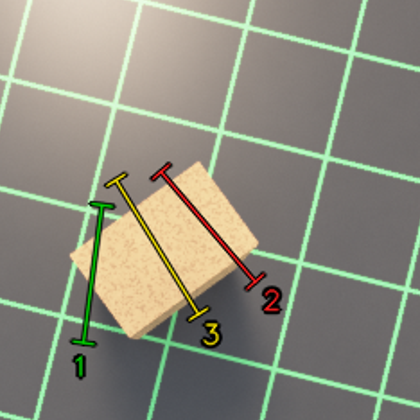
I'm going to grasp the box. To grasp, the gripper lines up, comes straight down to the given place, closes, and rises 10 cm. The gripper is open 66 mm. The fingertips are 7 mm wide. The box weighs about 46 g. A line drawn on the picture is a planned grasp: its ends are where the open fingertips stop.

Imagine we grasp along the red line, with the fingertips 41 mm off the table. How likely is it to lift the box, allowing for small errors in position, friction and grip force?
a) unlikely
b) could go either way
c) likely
c
